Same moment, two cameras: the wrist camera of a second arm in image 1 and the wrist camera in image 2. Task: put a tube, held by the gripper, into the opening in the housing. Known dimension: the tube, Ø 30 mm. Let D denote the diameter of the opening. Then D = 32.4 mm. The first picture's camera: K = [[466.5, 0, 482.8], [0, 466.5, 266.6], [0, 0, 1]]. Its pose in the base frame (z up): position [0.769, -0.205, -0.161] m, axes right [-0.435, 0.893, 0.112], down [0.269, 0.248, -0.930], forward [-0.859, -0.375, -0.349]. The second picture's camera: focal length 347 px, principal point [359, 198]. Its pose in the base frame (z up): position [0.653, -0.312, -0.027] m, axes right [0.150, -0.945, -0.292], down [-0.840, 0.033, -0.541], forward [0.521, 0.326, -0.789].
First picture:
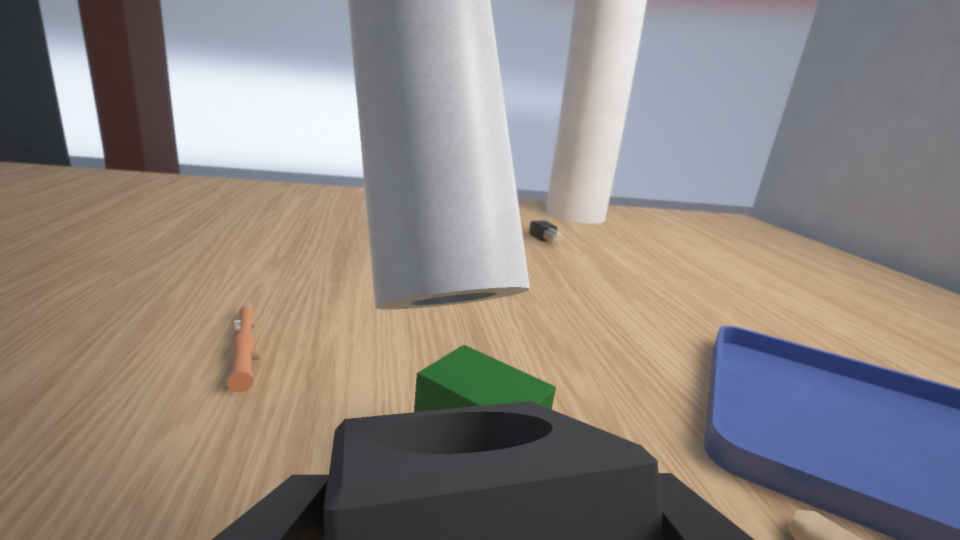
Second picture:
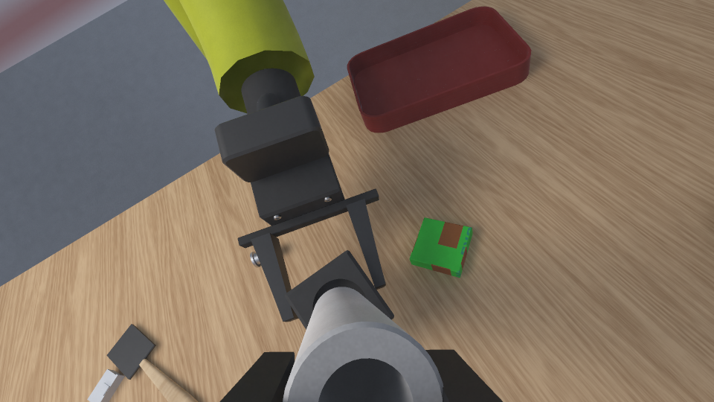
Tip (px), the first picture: [453, 299]
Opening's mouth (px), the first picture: [464, 428]
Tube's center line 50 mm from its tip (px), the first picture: [426, 63]
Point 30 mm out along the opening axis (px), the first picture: [457, 267]
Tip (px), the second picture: [341, 316]
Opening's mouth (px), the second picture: [340, 307]
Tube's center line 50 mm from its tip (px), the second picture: [346, 335]
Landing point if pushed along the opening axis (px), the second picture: [343, 310]
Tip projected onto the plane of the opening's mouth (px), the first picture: [458, 425]
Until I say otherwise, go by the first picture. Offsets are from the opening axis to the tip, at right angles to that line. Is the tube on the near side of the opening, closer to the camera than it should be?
No
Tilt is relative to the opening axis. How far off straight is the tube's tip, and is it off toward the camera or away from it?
2°, toward the camera
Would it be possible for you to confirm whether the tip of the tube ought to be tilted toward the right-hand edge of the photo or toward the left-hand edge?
It ought to be tilted toward the left-hand edge.
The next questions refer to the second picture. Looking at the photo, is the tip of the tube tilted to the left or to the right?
To the left.
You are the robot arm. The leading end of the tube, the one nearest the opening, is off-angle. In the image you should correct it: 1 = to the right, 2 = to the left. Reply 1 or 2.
1
